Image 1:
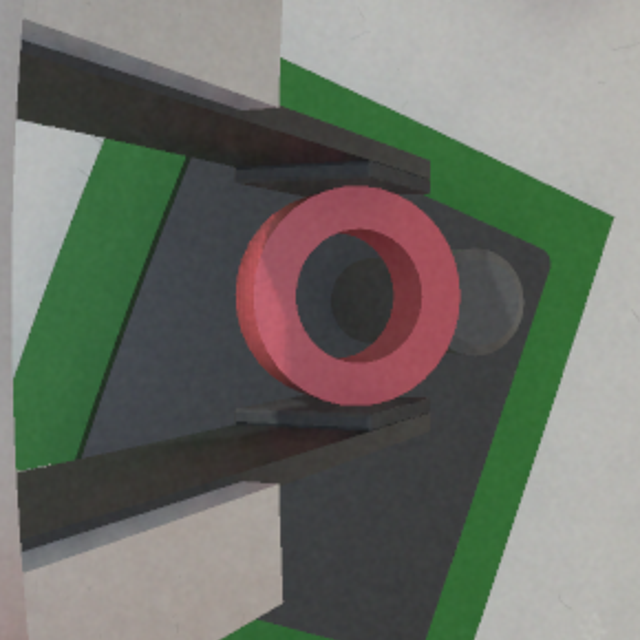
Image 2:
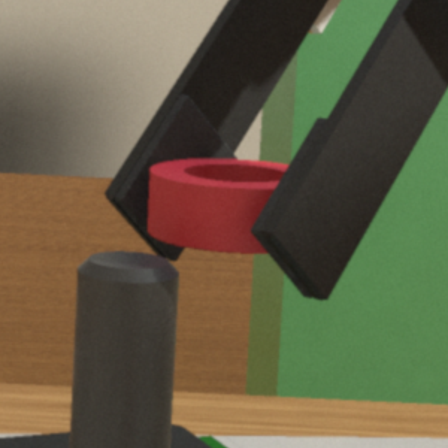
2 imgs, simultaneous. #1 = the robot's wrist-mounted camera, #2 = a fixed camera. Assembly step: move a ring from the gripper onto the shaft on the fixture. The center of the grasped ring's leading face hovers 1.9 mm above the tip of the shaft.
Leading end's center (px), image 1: (335, 295)
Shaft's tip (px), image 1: (480, 302)
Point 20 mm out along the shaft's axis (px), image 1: (535, 302)
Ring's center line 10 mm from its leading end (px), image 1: (355, 295)
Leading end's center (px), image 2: (233, 235)
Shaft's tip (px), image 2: (128, 259)
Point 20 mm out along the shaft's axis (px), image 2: (134, 151)
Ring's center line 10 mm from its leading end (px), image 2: (235, 183)
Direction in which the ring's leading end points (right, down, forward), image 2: [-0.03, 0.99, 0.13]
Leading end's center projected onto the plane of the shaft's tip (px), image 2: (232, 244)
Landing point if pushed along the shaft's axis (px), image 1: (331, 295)
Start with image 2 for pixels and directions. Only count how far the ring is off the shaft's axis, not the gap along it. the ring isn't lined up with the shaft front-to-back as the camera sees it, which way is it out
back, away from the camera
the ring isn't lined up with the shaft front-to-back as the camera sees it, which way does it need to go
forward, toward the camera
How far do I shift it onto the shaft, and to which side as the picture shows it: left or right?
19.2 mm to the left
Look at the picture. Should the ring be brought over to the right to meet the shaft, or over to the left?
left
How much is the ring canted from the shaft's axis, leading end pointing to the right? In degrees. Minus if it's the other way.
1
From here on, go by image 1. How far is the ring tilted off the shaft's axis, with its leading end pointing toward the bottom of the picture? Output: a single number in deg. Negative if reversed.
0
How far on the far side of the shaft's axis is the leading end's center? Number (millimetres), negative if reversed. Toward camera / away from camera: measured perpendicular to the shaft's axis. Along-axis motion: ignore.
-26.7
